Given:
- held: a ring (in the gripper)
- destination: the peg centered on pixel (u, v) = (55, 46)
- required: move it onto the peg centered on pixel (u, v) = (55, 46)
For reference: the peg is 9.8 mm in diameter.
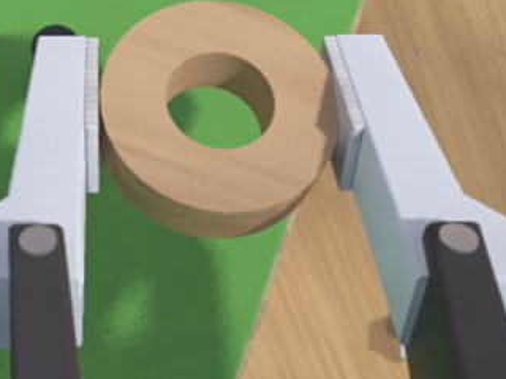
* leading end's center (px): (209, 132)
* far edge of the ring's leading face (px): (206, 37)
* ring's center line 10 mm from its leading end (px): (219, 102)
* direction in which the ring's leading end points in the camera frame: [-0.06, 0.52, 0.85]
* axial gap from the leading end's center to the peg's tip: 26.5 mm
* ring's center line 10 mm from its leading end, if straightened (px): (215, 110)
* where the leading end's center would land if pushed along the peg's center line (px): (195, 177)
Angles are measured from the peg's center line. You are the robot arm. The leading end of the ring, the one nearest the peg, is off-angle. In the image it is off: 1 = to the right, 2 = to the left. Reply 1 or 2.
2
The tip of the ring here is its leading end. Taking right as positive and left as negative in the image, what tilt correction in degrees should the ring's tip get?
3°
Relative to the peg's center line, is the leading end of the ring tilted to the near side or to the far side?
near side
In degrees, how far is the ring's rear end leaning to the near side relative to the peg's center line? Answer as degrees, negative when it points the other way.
-8
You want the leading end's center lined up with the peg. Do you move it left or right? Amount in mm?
left, 28.2 mm
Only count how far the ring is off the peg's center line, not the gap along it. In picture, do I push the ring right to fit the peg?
No
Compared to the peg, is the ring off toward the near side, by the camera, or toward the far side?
Toward the near side, 26.0 mm.
